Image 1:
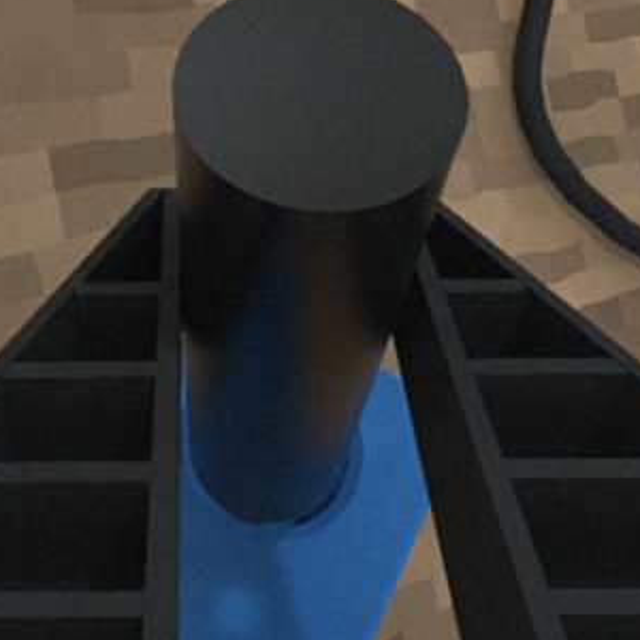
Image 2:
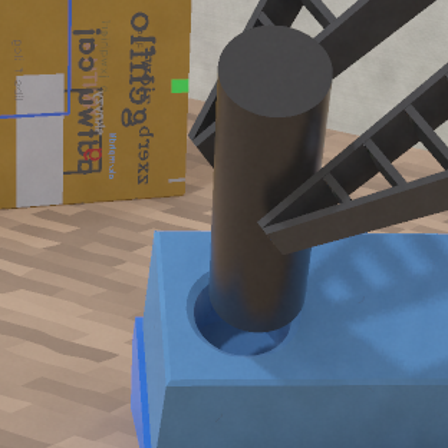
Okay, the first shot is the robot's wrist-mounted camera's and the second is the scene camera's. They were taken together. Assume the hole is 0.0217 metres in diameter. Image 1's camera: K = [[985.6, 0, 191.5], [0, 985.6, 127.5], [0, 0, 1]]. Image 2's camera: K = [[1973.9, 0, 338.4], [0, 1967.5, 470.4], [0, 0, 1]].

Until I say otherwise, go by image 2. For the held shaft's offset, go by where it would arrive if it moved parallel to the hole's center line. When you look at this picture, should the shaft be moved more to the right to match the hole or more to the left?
left

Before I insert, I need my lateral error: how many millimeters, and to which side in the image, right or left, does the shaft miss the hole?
2 mm, right

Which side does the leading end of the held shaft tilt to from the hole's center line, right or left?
Right

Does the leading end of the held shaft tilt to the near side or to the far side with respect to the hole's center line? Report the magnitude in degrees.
5 degrees to the far side

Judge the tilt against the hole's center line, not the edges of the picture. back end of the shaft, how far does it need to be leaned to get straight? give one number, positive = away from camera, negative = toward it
+5°

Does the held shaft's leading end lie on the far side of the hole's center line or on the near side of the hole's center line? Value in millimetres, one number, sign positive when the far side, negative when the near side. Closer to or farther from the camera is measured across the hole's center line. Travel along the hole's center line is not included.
0
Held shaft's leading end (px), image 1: [266, 441]
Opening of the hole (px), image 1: [273, 445]
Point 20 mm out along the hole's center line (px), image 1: [285, 408]
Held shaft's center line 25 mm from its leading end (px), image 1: [277, 367]
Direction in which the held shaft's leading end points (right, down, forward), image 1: [0.01, 0.59, 0.81]
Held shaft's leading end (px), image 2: [257, 290]
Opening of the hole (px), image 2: [243, 310]
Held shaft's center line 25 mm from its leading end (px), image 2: [262, 226]
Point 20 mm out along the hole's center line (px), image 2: [254, 256]
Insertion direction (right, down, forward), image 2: [-0.16, 0.51, 0.85]
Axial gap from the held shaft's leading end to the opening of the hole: 8 mm
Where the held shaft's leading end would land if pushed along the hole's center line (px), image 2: [252, 313]
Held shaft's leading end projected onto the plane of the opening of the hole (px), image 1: [262, 454]

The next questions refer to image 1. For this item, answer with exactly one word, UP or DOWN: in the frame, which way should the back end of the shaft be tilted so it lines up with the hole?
DOWN

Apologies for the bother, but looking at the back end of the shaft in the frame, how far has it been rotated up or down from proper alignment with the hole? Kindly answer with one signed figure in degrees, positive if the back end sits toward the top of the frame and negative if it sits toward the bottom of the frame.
+6°

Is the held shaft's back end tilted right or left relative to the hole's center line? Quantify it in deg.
1 degree left
